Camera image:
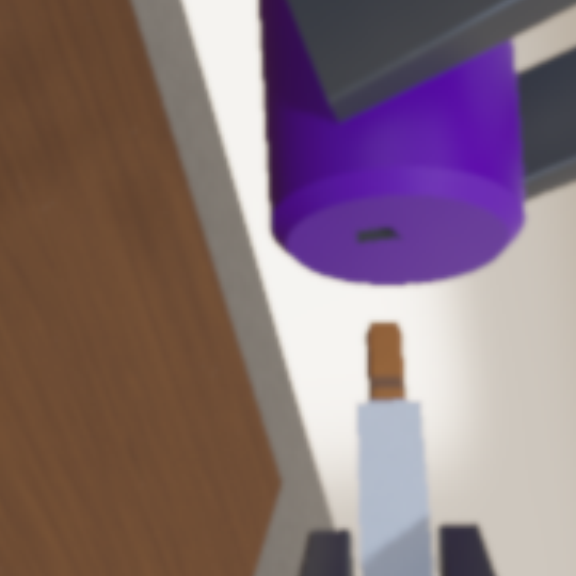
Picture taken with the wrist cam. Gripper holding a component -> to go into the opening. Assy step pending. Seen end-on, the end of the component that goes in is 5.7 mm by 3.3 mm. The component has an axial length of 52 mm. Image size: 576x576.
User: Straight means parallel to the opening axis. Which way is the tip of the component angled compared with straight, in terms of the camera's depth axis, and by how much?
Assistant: Away from the camera, 10.3°
